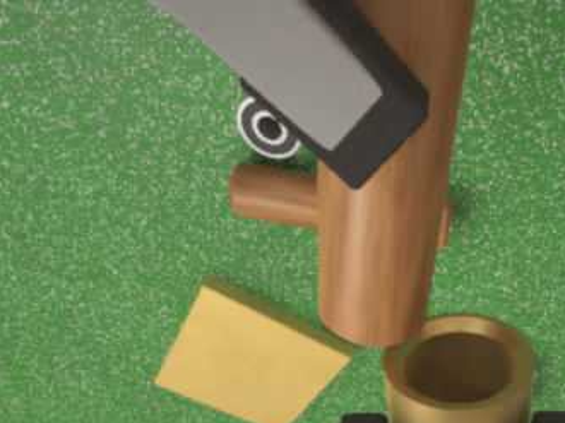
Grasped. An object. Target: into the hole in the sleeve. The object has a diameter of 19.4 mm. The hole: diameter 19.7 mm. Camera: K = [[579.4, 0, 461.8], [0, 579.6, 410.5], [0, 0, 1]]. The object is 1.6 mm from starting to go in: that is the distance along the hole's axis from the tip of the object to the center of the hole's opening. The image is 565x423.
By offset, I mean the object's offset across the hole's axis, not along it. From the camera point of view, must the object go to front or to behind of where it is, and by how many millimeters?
To front, 10.3 mm
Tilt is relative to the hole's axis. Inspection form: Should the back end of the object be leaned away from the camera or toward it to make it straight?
The back end should be leaned 2° away from the camera.
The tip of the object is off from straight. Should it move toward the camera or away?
toward
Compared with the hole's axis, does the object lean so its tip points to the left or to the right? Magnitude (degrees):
left, 10 deg
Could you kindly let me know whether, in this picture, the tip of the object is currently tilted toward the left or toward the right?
The tip is tilted toward the left.
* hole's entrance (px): [459, 356]
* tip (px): [372, 320]
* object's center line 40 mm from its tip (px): [390, 83]
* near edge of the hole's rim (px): [465, 394]
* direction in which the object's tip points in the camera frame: [-0.17, 0.69, 0.70]
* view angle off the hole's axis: 51 deg
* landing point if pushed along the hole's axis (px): [373, 327]
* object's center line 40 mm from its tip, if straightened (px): [339, 77]
